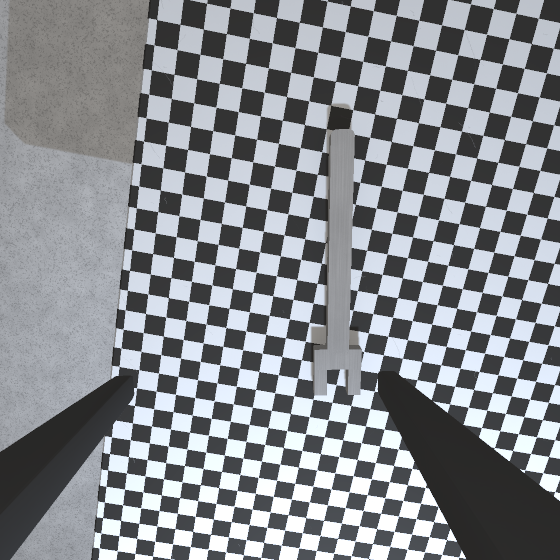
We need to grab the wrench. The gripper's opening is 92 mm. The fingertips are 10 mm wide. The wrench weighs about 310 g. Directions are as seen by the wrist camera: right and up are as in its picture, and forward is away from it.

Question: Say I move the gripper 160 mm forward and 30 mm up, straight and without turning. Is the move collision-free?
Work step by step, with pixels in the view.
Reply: Path of the gripper's tip: (255, 383) to (268, 291)
Height above the table: 154 mm to -8 mm
After 144 mm, a finger hits the wrench at (333, 290).
Answer: No

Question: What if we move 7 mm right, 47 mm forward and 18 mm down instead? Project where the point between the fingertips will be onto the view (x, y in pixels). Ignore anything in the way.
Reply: (275, 392)

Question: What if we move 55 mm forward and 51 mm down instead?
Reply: (262, 449)
